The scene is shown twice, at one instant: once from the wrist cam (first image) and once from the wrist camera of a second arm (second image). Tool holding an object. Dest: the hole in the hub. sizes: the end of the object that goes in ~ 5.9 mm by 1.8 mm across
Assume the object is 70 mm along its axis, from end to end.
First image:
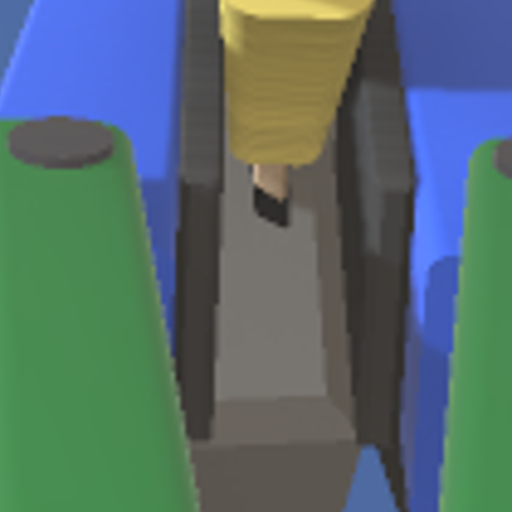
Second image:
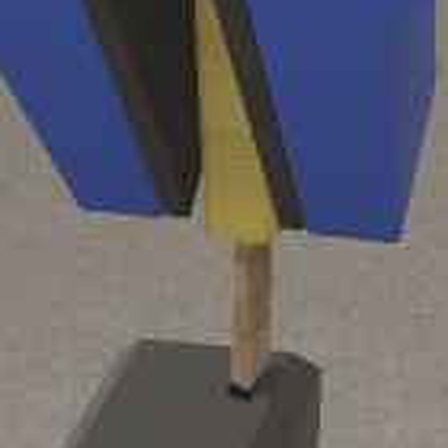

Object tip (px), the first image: [270, 154]
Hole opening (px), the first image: [270, 180]
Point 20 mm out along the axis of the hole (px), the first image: [284, 67]
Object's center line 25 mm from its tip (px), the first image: [285, 22]
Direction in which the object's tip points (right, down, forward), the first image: [-0.02, 0.32, 0.95]
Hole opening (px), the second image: [244, 384]
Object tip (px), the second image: [249, 373]
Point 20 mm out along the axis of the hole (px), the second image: [252, 129]
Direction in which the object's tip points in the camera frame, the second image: [0.03, 0.85, 0.53]
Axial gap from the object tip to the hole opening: 0 mm
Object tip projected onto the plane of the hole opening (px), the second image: [248, 376]
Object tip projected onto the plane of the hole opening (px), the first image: [269, 155]
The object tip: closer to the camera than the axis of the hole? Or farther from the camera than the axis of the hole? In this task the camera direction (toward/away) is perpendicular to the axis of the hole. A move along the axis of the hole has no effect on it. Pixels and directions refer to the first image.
Farther
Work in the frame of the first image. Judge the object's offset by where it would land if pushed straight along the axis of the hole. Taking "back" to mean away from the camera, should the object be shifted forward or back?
forward
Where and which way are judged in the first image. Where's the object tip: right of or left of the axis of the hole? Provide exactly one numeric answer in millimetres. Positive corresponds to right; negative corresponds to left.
0
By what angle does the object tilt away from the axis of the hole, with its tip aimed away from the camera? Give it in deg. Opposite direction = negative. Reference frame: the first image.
2
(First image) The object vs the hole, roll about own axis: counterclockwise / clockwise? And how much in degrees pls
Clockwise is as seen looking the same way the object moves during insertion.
Clockwise, 5°
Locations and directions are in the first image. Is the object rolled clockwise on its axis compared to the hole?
Yes
